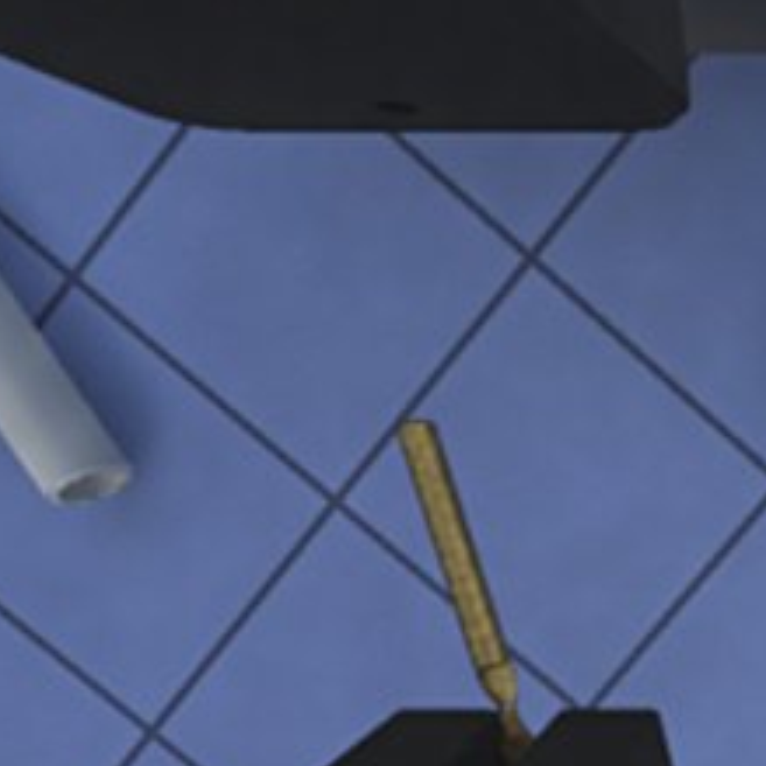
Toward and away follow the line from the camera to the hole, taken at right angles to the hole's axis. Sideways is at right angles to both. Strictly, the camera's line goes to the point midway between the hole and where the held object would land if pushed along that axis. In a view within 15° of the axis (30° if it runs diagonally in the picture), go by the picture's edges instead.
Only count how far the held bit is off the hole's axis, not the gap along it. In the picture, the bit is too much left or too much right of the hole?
Too much left
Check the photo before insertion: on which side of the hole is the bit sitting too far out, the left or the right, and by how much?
The left, 1.0 mm
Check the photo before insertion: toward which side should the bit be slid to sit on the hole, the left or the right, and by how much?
The right, 1.0 mm
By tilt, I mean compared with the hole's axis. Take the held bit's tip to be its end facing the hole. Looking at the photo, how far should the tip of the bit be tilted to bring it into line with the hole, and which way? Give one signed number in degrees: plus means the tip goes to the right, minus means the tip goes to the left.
11°
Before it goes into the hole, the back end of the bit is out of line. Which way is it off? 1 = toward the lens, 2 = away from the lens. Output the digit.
1
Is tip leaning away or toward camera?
away
